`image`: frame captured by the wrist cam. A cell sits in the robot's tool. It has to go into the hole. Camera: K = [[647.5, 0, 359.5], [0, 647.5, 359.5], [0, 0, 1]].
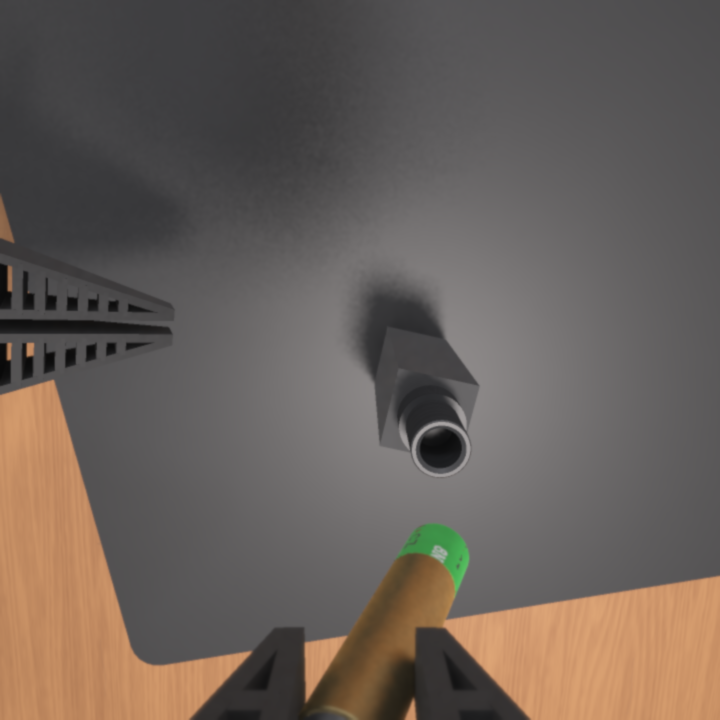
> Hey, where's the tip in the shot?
(437, 551)
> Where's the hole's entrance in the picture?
(441, 449)
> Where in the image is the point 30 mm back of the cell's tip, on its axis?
(378, 667)
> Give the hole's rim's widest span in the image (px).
43 px
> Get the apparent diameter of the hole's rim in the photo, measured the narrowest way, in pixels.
40 px
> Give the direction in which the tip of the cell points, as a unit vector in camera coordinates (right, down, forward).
[0.35, -0.21, 0.91]
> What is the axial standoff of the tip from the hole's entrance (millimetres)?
74.7 mm
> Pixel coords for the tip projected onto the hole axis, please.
(495, 602)
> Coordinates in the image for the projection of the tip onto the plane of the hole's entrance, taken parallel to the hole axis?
(406, 417)
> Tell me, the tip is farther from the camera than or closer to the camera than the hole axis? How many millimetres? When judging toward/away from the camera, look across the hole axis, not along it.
closer, 11.9 mm
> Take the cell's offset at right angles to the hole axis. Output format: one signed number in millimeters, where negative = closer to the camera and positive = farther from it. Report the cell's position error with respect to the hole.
-11.9
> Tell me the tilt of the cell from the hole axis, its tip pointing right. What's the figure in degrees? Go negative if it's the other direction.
+20
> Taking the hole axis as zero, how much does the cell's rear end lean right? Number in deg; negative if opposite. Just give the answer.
-20
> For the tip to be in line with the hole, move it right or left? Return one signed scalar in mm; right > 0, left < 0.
+6.8
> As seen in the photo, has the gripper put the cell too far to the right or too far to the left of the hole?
It has put it too far to the left.
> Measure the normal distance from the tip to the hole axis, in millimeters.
13.7 mm
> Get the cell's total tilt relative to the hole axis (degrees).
21°
